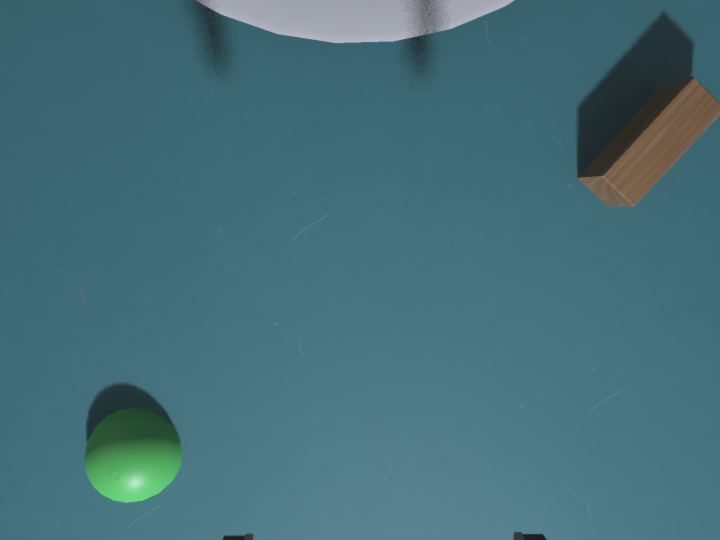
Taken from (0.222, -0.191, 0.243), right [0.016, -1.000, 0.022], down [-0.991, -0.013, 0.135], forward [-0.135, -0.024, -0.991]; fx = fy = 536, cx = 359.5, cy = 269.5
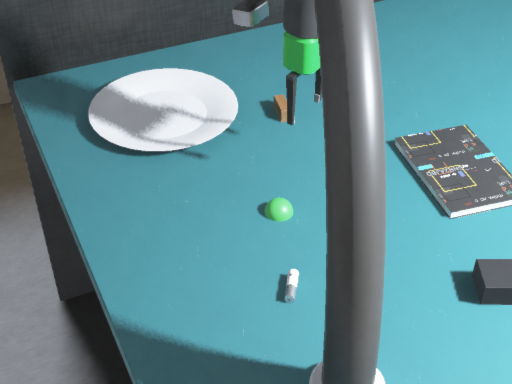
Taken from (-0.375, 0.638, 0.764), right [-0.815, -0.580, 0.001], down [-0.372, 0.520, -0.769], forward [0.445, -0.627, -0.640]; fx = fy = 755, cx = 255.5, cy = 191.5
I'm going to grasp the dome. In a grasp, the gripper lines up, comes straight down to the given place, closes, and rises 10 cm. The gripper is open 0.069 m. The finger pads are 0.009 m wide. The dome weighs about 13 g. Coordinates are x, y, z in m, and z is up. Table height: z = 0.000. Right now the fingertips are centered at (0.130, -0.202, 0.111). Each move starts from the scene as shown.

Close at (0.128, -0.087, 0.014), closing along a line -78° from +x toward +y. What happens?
The fingers miss it, and close on air.

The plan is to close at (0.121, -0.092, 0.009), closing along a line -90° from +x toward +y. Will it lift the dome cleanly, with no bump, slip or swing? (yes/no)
no
